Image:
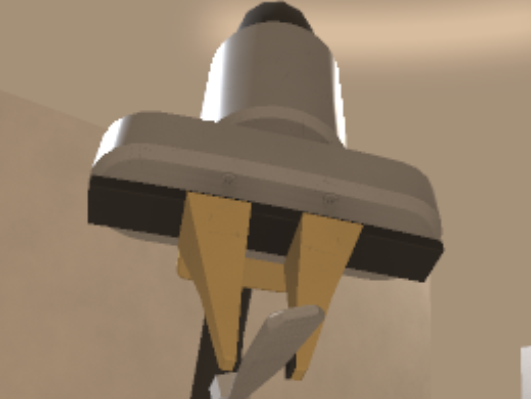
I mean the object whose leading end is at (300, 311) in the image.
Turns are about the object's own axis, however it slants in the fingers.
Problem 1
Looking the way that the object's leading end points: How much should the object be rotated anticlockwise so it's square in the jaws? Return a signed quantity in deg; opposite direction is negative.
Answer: +20
